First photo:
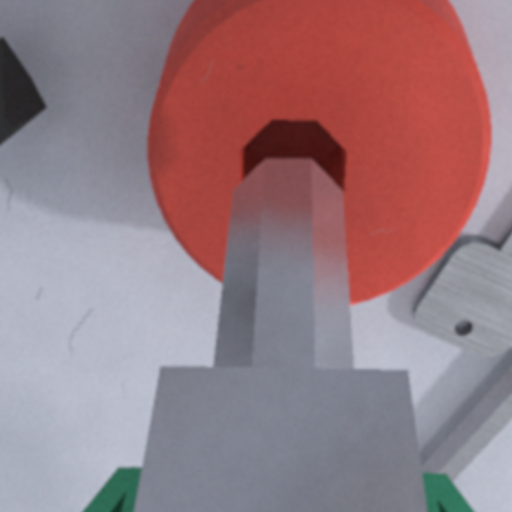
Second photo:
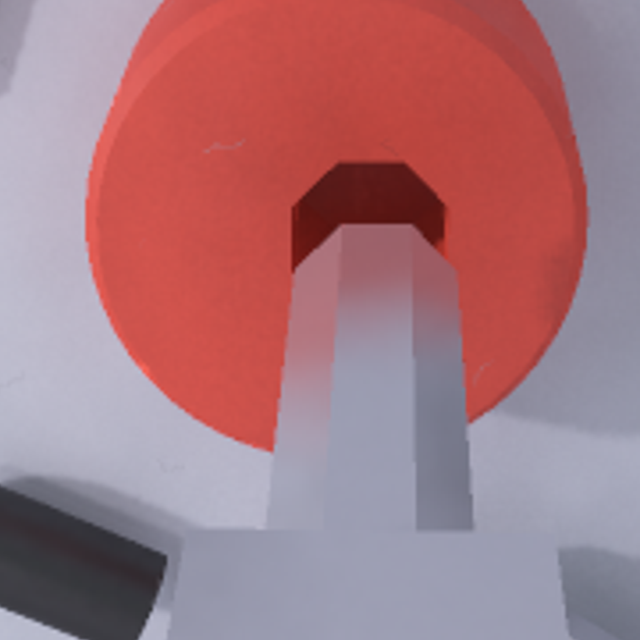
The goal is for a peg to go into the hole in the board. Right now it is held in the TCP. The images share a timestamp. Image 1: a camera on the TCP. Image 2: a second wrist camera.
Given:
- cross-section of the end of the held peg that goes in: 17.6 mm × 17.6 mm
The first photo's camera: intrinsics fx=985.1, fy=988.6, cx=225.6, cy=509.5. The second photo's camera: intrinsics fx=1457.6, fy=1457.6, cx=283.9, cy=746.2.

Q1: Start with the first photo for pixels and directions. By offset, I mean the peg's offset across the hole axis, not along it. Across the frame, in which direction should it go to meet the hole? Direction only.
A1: right
